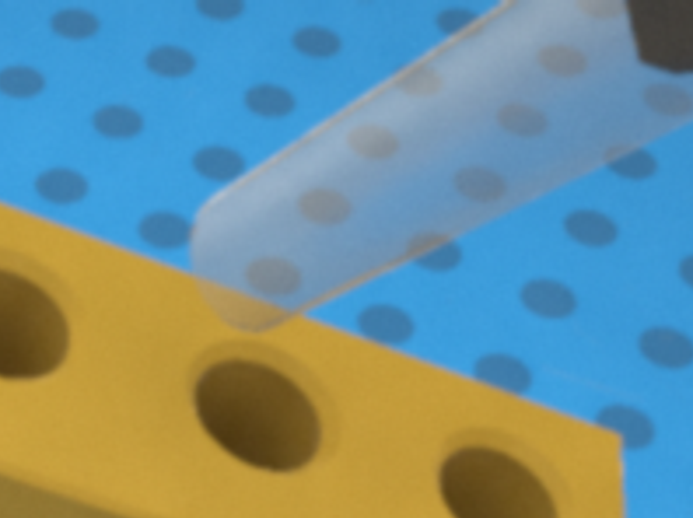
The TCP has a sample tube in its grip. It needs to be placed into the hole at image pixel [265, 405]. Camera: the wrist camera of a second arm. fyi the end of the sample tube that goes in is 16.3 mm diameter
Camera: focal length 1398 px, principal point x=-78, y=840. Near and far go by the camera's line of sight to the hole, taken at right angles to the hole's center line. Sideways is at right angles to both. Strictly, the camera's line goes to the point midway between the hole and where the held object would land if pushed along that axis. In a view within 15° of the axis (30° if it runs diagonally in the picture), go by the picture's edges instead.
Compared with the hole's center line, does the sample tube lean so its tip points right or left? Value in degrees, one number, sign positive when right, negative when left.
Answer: -20.4
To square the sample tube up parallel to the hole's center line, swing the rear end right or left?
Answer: Left
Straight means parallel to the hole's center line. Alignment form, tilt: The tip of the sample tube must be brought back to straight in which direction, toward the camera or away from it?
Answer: The tip must be brought back 15.8° toward the camera.
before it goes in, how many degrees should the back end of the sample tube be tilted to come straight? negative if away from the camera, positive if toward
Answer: -15.8°
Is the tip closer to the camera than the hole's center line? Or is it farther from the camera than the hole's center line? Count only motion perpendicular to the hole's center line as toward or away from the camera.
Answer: Farther
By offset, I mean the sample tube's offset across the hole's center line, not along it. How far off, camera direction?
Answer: 3.0 mm too far from the camera.
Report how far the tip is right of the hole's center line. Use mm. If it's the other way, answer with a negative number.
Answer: -11.7
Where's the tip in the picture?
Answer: x=242, y=263
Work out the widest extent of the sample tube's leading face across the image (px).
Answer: 130
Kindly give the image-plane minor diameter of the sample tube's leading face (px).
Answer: 99
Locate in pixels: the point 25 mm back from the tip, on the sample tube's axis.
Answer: x=394, y=176
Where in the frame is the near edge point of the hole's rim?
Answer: x=238, y=448
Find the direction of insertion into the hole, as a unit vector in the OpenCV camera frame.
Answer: [-0.26, 0.40, 0.88]
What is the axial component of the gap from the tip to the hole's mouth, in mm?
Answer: 12.6
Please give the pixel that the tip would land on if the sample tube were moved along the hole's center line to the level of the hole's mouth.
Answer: x=196, y=340
